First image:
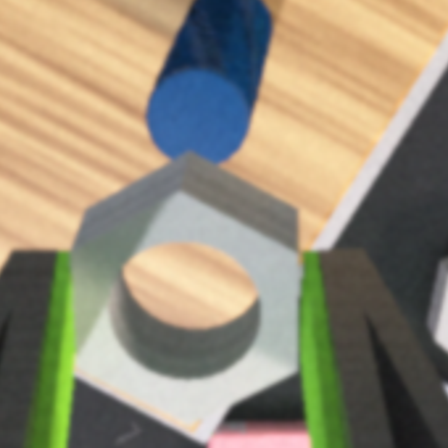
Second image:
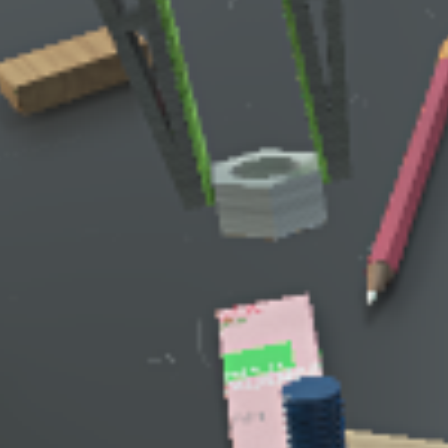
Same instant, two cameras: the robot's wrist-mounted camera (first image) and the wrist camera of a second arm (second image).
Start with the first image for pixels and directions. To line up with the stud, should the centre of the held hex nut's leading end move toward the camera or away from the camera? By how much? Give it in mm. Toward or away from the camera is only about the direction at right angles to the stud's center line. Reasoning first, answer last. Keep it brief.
The first image: leading end at (193, 263), stud at (197, 119)
The second image: leading end at (273, 220), stud at (310, 387)
Let g be the gap along the axis, d the offset away from the first image's camera, and s the offset to the right in the first image
s ≈ 3.3 mm
In the first image it looks 10.4 mm out along the axis: 0.32 g + 0.95 d - 0.03 s = 10.4
In the second image it looks 26.3 mm out along the axis: 0.91 g + 0.4 d + 0.12 s = 26.3
Solving: g = 27.7 mm, d = 1.7 mm
Final answer: Toward, 1.7 mm
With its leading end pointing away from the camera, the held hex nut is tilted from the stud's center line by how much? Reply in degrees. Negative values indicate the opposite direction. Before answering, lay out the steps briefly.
Leading end at (193, 263)
10 mm back along its center line: (182, 321)
If it were straight, that would be at (178, 319)
The difference has a component of 1.3 px away from the camera
At about 12.79 px/mm, that's 1.3 / 12.79 = 0.1 mm
Its rear end leans asin(0.1 / 10) = 1° that way, so its leading end points toward the camera
Final answer: -1
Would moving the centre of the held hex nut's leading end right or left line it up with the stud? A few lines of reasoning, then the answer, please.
Leading end at (193, 263), stud at (197, 119)
Gap along the axis ≈ 27.8 mm
Pushed straight on, it lands at (226, 145)
Its miss has a component of 35.9 px right
Scale that way ≈ 10.92 px/mm
Offset = 35.9 / 10.92 = 3.3 mm
Final answer: Left
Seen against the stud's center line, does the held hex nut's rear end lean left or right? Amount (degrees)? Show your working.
Leading end at (193, 263)
10 mm back along its center line: (182, 321)
If it were straight, that would be at (178, 319)
The difference has a component of 4.7 px right
At about 14.22 px/mm, that's 4.7 / 14.22 = 0.3 mm
Its rear end leans asin(0.3 / 10) = 2° that way, so its leading end points left
Final answer: Right, 2°
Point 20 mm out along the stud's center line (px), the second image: (297, 271)
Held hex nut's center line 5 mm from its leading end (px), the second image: (268, 189)
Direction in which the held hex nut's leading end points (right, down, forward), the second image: [0.06, 0.89, 0.45]
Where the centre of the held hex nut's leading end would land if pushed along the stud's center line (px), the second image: (292, 382)
